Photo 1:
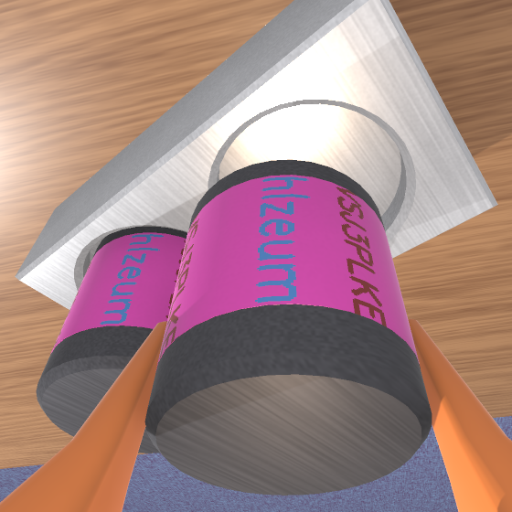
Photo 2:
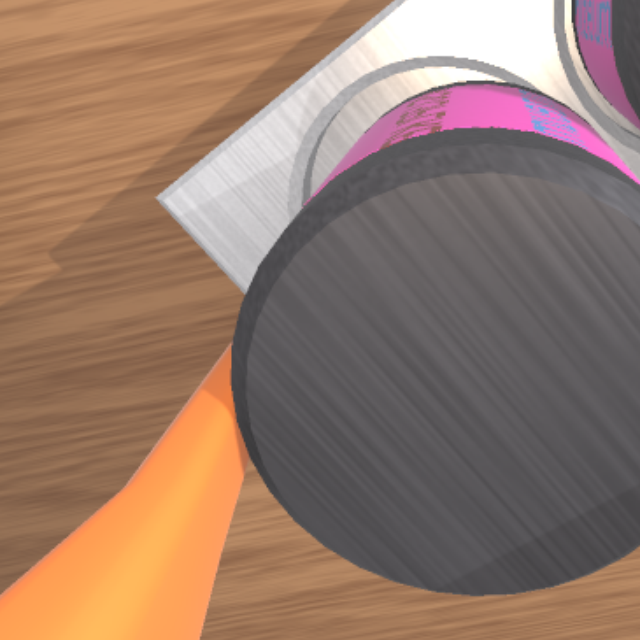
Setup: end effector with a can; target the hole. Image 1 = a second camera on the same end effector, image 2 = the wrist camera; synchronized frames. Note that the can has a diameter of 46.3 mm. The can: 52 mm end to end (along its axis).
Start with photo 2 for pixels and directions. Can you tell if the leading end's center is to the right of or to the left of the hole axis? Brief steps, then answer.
Leading end at (481, 228), hole at (442, 213)
Gap along the axis ≈ 14.2 mm
Pushed straight in, it lands at (480, 204)
Its miss has a component of 37.2 px right
Scale that way ≈ 5.74 px/mm
Offset = 37.2 / 5.74 = 6.5 mm
Answer: right
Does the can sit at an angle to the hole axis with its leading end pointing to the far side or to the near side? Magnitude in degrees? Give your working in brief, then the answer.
Leading end at (481, 228)
50 mm back along its center line: (482, 392)
If it were straight, that would be at (482, 392)
The difference has a component of 0.0 px to the far side
At about 9.72 px/mm, that's 0.0 / 9.72 = 0.0 mm
Its rear end leans asin(0.0 / 50) = 0° that way
Answer: 0°
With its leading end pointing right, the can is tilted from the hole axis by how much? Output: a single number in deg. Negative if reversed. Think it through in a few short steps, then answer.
Leading end at (481, 228)
50 mm back along its center line: (482, 392)
If it were straight, that would be at (482, 392)
The difference has a component of 0.0 px left
At about 10.89 px/mm, that's 0.0 / 10.89 = 0.0 mm
Its rear end leans asin(0.0 / 50) = 0° that way
Answer: 0
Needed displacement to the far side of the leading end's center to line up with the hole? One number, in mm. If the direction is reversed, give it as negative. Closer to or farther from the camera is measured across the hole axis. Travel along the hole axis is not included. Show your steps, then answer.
Photo 2: leading end at (481, 228), hole at (442, 213)
Photo 1: leading end at (286, 240), hole at (311, 200)
Let g be the gap along the axis, d the offset away from photo 2's camera, and s the offset to the right in photo 2
s ≈ 6.5 mm
In photo 2 it looks 1.4 mm out along the axis: 0.29 g + 0.95 d - 0.08 s = 1.4
In photo 1 it looks 9.0 mm out along the axis: 0.58 g - 0.8 d - 0.15 s = 9.0
Solving: g = 14.1 mm, d = -2.3 mm
Answer: 2.3
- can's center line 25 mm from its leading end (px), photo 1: (287, 319)
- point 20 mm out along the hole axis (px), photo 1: (315, 251)
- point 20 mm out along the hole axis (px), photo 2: (436, 251)
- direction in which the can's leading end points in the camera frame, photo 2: [0.00, -0.29, 0.96]
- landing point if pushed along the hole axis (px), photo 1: (286, 205)
